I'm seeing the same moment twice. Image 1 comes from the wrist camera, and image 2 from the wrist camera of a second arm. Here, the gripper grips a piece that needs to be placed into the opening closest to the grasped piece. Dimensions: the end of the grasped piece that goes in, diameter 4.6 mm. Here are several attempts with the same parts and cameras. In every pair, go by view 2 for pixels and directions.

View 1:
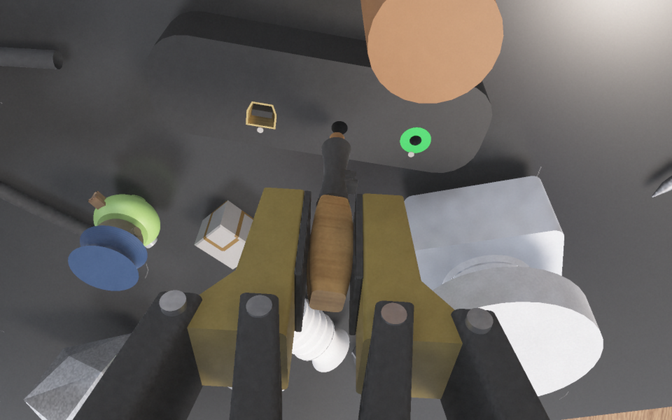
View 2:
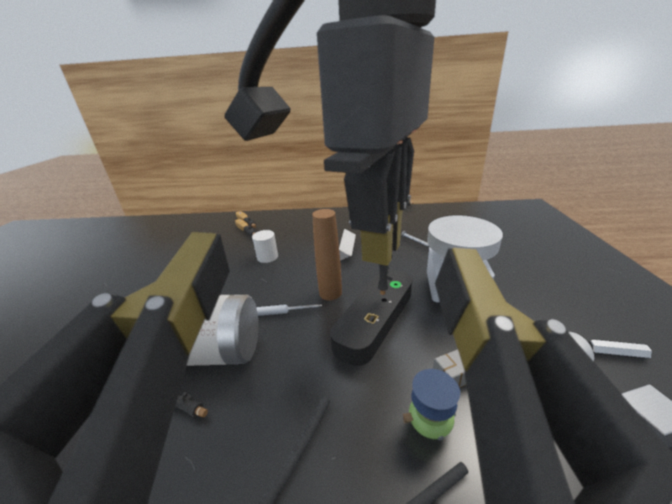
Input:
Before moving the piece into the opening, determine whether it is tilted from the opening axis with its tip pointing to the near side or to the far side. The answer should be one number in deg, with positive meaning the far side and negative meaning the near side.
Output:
0
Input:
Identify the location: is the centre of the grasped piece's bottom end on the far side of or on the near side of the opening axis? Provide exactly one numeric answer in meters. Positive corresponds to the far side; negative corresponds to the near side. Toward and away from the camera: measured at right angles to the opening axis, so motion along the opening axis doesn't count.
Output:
-0.0002
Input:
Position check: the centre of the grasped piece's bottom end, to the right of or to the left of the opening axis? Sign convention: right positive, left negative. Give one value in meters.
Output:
-0.0013

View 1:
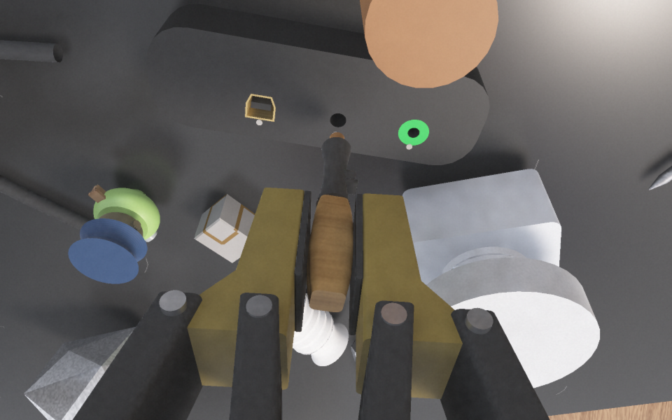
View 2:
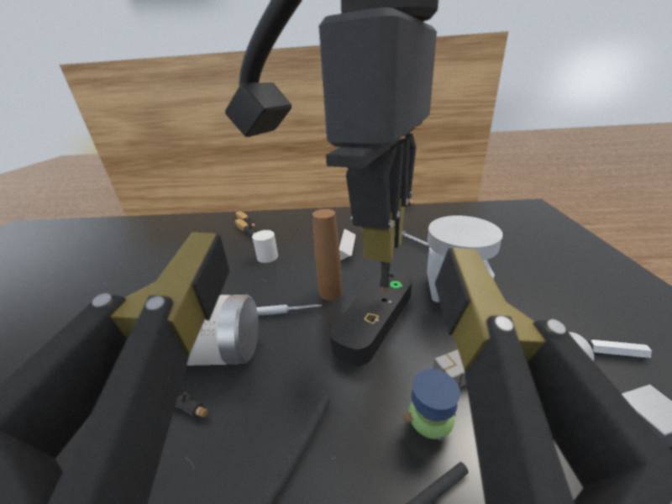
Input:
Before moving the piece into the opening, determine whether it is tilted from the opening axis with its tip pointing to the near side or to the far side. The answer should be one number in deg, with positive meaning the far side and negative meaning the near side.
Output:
0
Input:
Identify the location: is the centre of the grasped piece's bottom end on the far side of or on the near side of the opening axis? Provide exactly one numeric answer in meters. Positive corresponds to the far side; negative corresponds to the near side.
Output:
0.0000
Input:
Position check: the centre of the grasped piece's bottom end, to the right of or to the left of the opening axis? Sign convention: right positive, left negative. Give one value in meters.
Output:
0.0000

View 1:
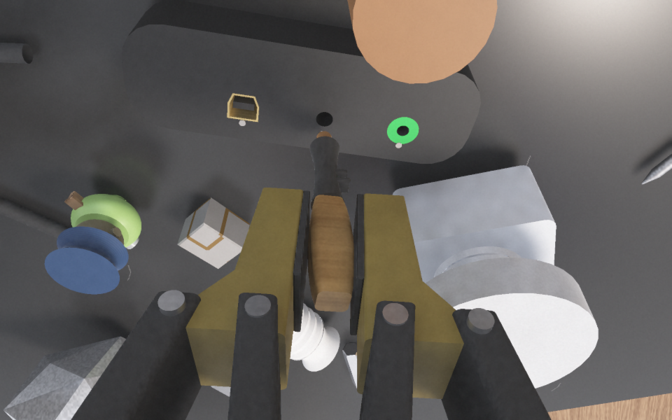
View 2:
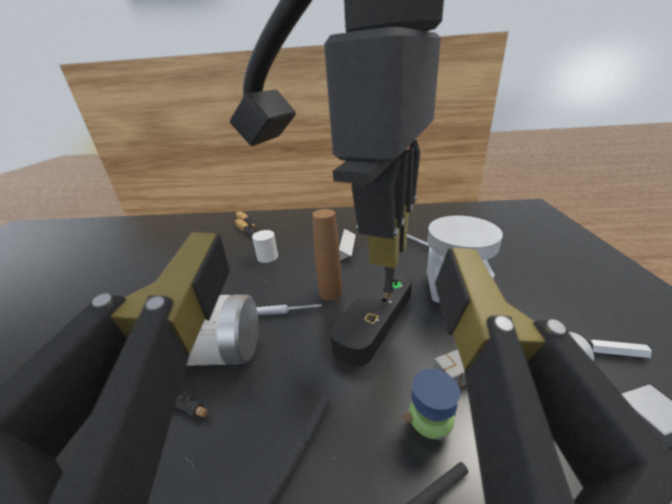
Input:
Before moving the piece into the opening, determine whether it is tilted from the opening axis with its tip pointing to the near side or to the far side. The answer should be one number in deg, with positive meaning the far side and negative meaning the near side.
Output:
-3
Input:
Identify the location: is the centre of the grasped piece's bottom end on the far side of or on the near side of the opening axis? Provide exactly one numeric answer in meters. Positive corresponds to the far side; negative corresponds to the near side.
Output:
-0.0008
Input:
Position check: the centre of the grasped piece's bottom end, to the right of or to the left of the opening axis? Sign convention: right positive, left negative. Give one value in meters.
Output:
+0.0031

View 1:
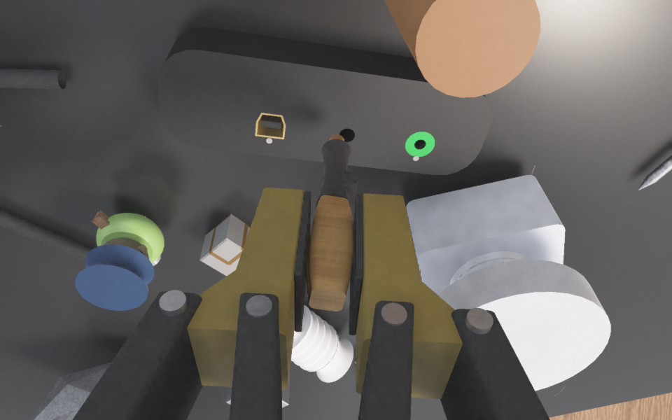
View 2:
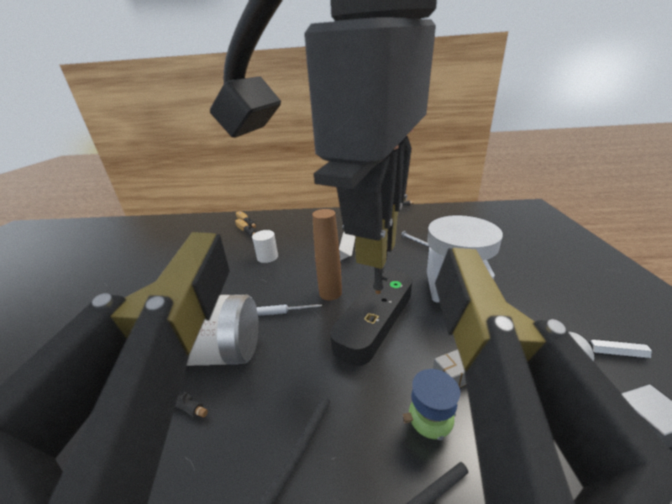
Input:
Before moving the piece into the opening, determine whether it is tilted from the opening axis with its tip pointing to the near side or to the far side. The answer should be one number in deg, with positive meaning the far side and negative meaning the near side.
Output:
+4
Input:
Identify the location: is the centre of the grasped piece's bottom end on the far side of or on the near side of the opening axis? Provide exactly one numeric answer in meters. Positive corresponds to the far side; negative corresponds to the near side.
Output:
-0.0025
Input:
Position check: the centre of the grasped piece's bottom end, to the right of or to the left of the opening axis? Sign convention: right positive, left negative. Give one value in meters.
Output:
-0.0051

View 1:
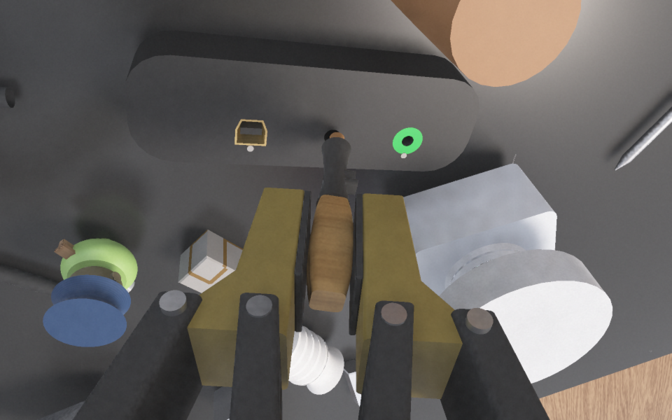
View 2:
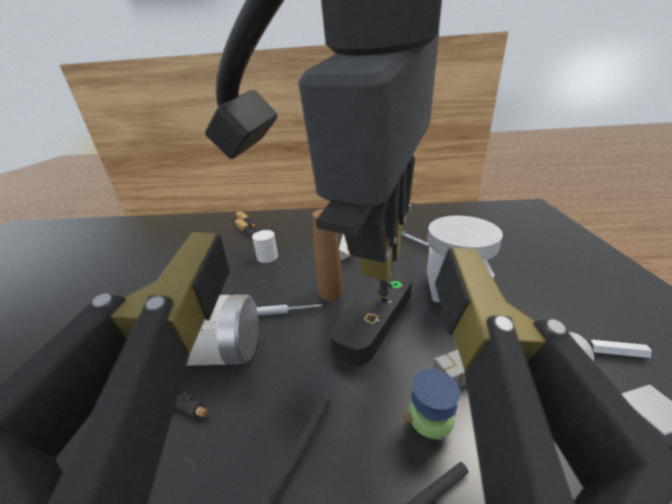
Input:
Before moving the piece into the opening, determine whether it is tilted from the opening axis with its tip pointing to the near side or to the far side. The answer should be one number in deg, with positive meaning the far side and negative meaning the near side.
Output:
+12
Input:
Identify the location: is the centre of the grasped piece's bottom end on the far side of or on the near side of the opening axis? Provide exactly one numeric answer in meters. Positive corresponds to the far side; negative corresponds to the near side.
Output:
+0.0012
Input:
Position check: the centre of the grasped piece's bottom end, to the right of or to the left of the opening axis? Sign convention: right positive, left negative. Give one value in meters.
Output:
-0.0007

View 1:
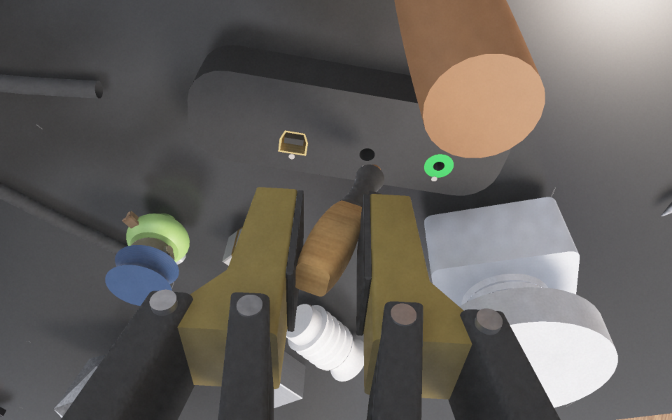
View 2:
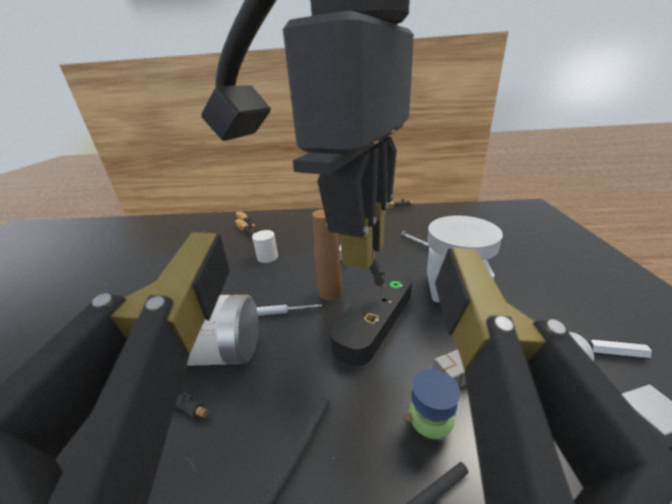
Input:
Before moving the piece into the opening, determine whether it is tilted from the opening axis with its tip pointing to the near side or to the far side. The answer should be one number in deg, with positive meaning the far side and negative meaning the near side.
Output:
+11
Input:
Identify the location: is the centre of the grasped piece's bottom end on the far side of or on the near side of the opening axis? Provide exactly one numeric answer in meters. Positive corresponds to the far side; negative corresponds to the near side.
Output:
+0.0026
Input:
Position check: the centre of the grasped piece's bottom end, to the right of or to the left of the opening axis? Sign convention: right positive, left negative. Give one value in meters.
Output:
-0.0021
